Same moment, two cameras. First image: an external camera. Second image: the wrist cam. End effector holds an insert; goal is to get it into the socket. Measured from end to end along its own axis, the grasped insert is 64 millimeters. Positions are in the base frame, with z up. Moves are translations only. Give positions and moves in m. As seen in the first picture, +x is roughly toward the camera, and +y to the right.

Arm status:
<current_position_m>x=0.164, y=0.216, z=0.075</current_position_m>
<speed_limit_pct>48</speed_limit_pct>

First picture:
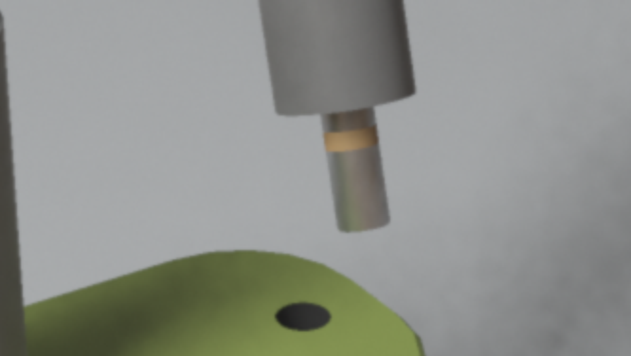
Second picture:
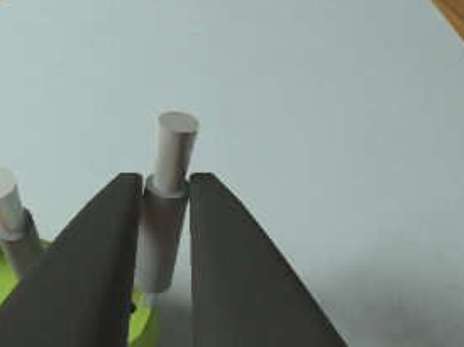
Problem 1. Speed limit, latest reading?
48%
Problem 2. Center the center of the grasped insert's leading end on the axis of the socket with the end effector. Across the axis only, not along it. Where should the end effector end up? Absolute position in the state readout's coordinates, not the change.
x=0.168, y=0.211, z=0.075
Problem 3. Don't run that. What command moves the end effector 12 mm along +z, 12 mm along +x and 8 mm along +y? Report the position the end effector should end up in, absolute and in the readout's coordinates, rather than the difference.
x=0.176, y=0.224, z=0.087
